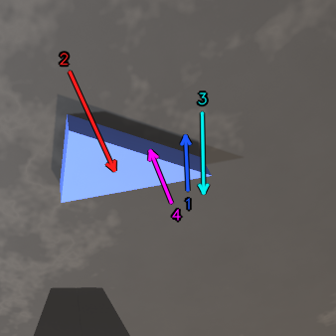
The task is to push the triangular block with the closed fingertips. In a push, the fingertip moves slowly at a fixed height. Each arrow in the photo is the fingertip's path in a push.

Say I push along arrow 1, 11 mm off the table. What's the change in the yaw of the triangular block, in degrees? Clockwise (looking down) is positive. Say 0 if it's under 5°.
-30
